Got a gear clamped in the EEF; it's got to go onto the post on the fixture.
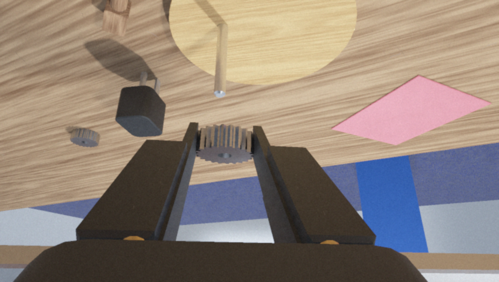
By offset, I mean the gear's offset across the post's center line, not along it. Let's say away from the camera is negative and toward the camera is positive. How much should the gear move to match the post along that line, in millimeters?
-3.6 mm
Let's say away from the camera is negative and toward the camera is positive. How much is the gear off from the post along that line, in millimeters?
+3.6 mm
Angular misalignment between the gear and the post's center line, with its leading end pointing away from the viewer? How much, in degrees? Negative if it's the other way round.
-4
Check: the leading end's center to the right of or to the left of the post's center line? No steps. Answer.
right
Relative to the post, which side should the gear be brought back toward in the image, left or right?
Left
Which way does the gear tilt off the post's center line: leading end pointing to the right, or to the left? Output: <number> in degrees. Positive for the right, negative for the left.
+1
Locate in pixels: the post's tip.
(219, 95)
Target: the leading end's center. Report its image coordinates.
(225, 135)
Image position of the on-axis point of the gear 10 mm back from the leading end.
(224, 154)
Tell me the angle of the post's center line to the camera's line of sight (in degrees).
58°
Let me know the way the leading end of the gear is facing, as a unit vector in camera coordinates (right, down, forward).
[0.02, -0.93, 0.36]
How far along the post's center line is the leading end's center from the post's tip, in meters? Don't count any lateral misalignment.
0.0250 m
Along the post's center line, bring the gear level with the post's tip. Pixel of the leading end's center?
(227, 92)
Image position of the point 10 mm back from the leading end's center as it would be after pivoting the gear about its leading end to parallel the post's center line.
(225, 154)
